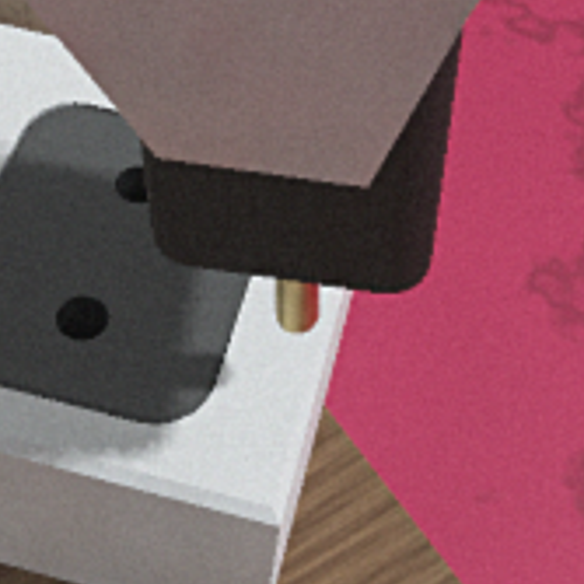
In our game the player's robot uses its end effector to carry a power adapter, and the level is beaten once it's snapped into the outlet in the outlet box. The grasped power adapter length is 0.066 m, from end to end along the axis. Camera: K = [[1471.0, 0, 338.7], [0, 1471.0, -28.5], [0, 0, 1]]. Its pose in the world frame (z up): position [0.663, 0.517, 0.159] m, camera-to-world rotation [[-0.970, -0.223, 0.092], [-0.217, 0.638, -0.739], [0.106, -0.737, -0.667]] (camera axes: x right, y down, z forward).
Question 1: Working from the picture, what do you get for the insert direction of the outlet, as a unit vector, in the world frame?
[0.00, 0.00, -1.00]
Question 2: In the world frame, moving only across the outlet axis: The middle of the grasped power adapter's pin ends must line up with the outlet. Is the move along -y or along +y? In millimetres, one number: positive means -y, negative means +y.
+1
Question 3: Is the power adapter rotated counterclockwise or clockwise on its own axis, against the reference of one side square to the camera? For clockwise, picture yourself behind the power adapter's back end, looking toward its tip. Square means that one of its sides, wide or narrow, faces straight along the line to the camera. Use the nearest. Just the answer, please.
Clockwise
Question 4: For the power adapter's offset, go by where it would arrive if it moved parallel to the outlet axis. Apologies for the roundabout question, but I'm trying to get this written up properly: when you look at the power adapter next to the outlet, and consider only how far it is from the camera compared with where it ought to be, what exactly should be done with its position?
Move it farther from the camera
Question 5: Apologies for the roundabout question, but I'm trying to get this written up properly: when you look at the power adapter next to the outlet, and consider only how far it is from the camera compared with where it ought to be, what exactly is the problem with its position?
It's too close to the camera
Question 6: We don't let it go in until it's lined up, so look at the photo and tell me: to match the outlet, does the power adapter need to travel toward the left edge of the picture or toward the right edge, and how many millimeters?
Toward the left edge, 21 mm
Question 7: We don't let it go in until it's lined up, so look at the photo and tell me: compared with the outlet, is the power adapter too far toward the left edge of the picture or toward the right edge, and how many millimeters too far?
Toward the right edge, 21 mm
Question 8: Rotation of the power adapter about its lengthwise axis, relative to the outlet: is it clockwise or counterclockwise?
Counterclockwise
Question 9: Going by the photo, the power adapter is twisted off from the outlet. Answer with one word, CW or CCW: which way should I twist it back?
CW
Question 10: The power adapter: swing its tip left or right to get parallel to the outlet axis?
Left
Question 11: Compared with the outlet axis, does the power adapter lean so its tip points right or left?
Right
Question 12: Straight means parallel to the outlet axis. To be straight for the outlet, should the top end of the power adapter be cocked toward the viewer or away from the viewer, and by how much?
Away from the viewer, 6°
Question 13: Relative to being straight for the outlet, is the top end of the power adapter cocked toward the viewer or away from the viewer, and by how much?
Toward the viewer, 6°
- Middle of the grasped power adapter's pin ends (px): (312, 235)
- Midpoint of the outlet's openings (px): (112, 248)
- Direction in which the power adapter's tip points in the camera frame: [-0.02, 0.67, 0.74]
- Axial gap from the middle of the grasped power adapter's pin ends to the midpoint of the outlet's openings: 12 mm
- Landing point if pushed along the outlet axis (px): (302, 302)
